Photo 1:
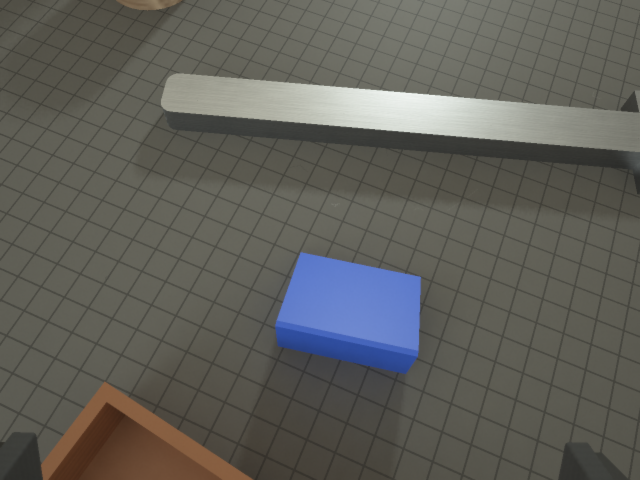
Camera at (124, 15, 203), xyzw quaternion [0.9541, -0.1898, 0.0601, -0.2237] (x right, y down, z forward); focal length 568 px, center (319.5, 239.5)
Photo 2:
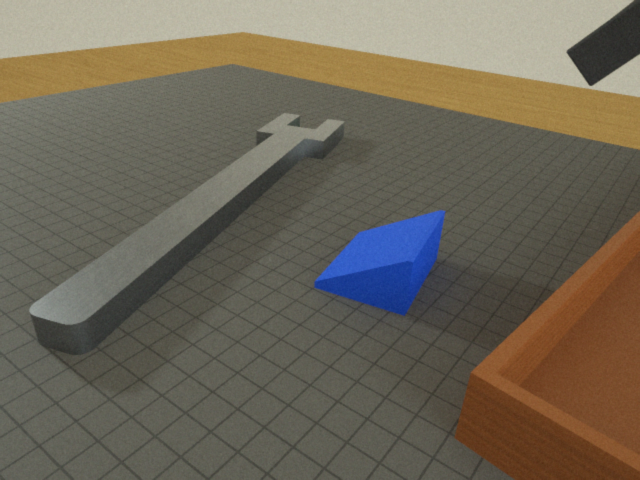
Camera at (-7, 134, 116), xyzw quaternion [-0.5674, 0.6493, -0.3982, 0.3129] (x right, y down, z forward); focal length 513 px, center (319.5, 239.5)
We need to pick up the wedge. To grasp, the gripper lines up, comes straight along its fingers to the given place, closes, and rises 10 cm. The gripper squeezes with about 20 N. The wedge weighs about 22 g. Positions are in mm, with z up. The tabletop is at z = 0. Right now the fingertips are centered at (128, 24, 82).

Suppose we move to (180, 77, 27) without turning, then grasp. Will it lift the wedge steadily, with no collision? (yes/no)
no

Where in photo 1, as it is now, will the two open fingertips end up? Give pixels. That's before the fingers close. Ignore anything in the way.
(234, 263) and (533, 270)

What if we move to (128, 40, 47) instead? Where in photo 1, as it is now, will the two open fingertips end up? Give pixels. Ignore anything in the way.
(84, 418) and (470, 425)

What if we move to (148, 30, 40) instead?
(173, 428) and (543, 435)
